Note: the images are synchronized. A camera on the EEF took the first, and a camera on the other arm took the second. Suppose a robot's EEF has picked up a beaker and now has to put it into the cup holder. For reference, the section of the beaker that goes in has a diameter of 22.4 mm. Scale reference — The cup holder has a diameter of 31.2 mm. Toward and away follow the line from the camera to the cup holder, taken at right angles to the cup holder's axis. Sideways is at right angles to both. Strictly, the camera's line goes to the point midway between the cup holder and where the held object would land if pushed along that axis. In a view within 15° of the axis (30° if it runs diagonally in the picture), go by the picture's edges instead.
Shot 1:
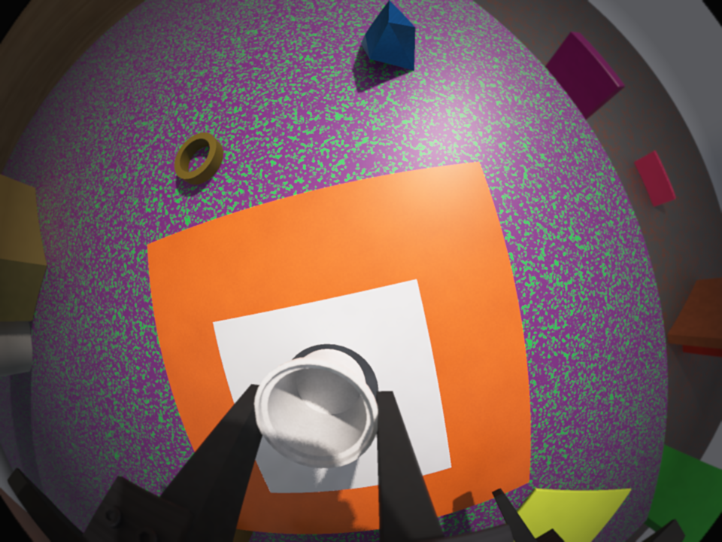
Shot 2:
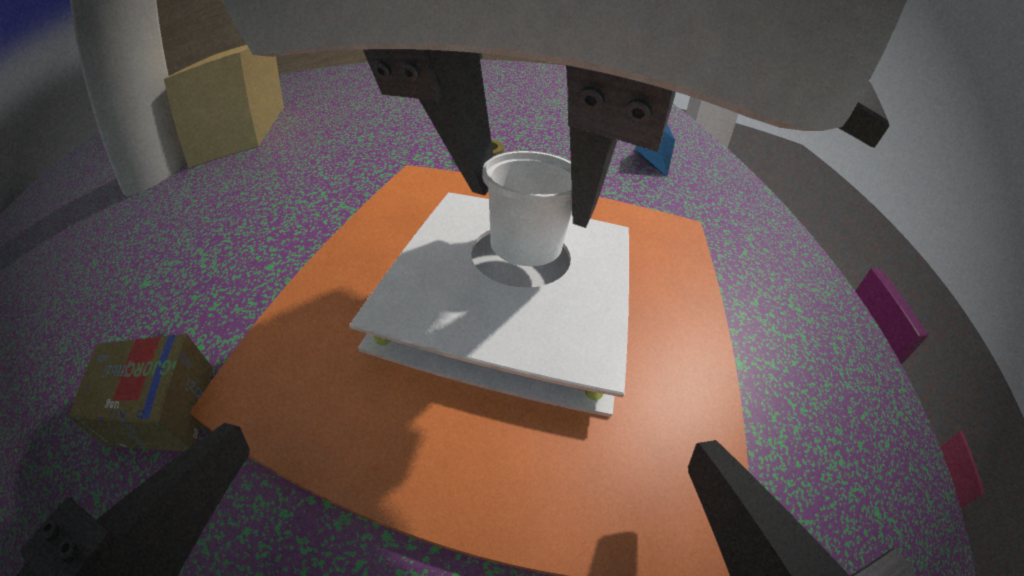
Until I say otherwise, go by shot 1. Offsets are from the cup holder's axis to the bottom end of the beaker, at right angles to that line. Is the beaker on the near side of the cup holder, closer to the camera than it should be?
Yes

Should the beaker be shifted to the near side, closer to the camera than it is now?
No
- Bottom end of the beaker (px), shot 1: (329, 383)
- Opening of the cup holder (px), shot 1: (329, 390)
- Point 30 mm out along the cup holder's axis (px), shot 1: (311, 436)
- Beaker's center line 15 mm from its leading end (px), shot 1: (321, 402)
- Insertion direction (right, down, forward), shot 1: [0.00, 0.09, 1.00]
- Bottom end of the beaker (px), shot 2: (526, 243)
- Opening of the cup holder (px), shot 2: (521, 252)
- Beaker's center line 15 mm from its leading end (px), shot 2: (531, 202)
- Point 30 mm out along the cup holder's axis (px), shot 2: (530, 164)
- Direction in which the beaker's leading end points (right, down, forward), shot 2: [-0.07, 0.72, 0.69]
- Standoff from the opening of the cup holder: 1.9 mm
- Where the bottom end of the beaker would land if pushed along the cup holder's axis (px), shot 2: (525, 248)
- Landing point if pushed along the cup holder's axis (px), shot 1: (329, 381)

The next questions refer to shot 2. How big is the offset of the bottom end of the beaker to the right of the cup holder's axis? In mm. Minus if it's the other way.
1.3

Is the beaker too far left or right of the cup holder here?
right
